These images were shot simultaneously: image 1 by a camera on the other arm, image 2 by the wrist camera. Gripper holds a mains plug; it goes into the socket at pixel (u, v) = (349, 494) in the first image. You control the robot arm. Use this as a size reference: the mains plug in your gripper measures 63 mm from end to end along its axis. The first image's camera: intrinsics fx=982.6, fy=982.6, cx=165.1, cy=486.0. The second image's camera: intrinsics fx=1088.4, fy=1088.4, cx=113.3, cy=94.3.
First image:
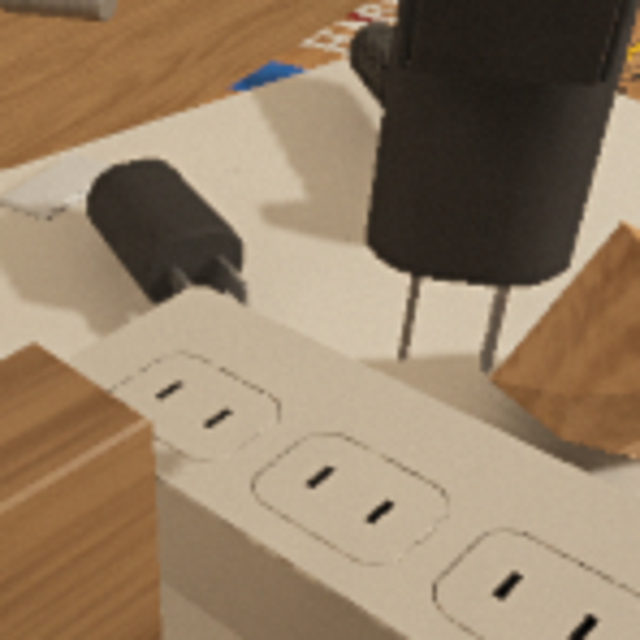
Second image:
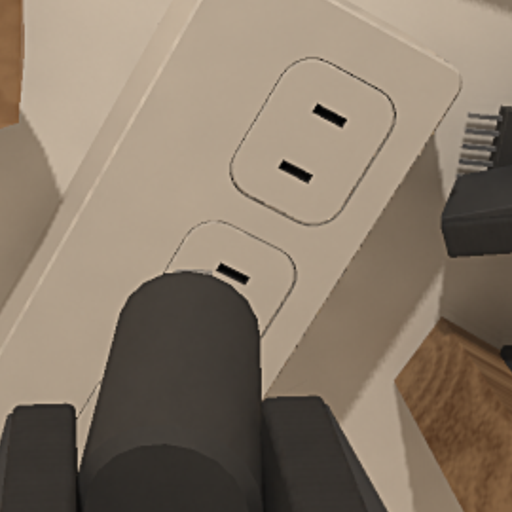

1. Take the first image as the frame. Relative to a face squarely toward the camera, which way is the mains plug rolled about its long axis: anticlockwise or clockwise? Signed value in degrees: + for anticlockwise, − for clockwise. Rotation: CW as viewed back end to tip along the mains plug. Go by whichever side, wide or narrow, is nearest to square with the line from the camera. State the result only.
3

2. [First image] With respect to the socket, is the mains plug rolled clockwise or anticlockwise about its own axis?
anticlockwise

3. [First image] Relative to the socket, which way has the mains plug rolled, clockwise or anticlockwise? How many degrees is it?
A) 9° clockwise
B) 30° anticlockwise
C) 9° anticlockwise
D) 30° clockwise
B

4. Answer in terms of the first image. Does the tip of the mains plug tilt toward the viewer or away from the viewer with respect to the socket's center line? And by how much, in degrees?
toward, 9°

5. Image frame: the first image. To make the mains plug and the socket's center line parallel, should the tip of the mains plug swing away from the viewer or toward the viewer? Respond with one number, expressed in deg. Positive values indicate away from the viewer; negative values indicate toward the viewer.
9

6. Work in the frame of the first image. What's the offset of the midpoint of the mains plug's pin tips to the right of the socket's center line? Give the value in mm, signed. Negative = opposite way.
11.2

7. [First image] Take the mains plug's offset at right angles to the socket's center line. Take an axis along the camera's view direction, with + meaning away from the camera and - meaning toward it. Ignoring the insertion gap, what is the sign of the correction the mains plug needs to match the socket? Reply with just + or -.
-

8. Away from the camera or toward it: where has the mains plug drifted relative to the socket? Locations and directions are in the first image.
Away from it
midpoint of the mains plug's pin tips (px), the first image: (443, 359)
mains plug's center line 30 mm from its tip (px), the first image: (482, 169)
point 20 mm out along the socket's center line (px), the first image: (362, 403)
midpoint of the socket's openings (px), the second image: (216, 300)
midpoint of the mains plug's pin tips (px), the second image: (194, 306)
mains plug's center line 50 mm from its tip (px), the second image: (174, 477)
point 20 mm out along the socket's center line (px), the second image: (229, 348)
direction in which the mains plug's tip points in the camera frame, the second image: [0.12, -0.26, 0.96]
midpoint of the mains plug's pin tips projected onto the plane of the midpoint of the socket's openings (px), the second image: (181, 248)
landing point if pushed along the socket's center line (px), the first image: (418, 477)

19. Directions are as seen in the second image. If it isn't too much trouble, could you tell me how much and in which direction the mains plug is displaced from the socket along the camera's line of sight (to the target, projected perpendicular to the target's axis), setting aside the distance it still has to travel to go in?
12.6 mm toward the camera

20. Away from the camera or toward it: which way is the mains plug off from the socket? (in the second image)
toward
